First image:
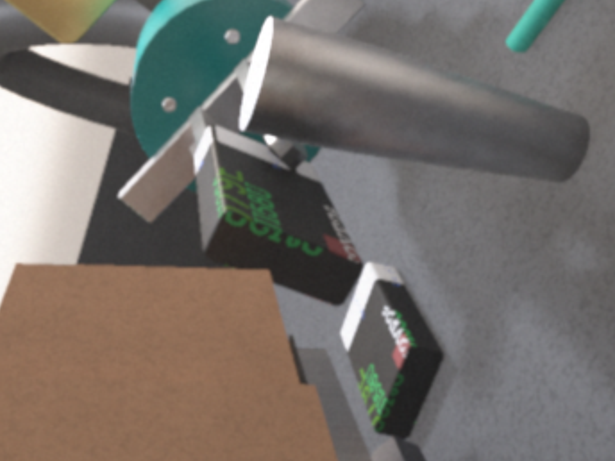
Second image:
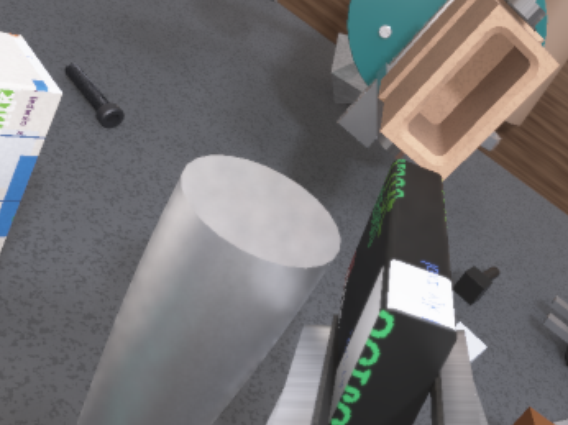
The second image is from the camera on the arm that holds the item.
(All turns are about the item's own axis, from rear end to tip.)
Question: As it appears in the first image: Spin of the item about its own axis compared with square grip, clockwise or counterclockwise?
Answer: counterclockwise
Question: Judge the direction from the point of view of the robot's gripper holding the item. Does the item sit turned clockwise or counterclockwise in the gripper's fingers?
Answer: clockwise
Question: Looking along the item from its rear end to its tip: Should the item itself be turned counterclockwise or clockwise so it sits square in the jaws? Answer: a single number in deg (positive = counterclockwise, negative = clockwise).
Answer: 20
